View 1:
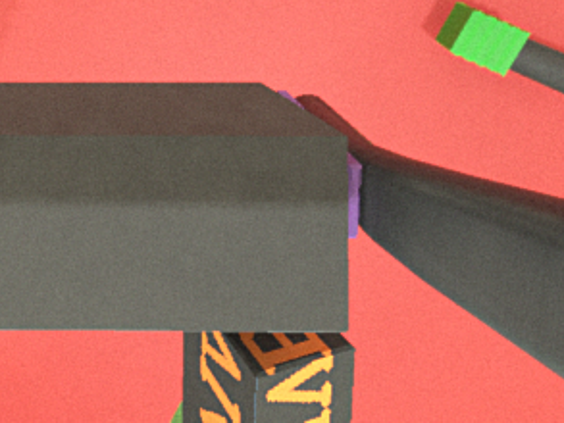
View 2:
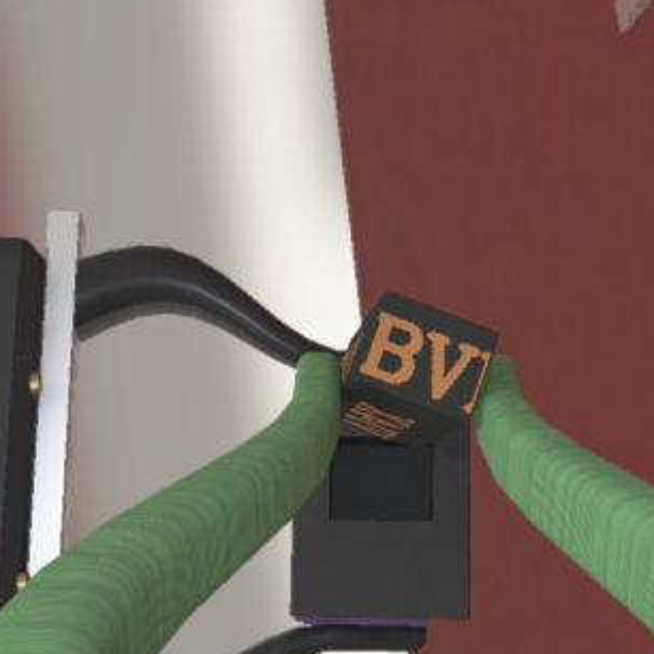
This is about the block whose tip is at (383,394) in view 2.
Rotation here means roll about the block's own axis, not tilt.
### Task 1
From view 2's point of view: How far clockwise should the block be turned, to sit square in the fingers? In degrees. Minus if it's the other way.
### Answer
-19
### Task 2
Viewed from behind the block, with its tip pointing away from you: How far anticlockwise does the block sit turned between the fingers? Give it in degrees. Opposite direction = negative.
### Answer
-19
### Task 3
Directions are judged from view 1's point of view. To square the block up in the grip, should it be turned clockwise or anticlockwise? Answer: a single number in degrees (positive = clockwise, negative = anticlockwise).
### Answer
19
